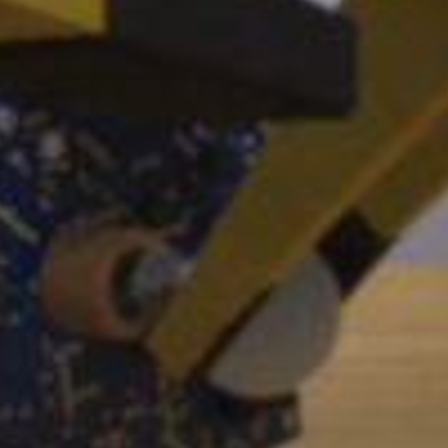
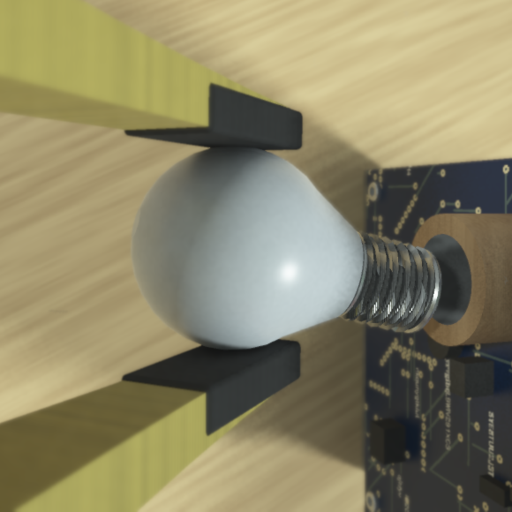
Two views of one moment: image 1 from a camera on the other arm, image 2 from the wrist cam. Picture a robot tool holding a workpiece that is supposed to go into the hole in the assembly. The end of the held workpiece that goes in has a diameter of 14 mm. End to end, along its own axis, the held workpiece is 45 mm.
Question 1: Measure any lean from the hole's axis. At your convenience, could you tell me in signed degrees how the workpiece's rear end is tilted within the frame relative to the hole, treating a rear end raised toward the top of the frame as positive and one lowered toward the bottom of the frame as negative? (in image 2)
+14°
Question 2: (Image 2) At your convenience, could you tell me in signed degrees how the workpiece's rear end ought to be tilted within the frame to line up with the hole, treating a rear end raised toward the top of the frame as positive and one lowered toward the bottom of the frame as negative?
-14°
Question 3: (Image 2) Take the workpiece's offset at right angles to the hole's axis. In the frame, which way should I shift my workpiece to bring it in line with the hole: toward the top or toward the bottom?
top
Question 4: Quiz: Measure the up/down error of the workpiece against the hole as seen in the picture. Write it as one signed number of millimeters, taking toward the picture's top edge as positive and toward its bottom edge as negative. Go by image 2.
-1.7 mm
